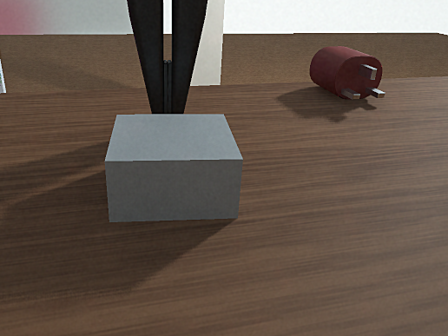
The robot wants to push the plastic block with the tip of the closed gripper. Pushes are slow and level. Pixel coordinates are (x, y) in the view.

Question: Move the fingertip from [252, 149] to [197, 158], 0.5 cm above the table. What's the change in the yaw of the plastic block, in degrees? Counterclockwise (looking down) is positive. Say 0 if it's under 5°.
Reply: 21
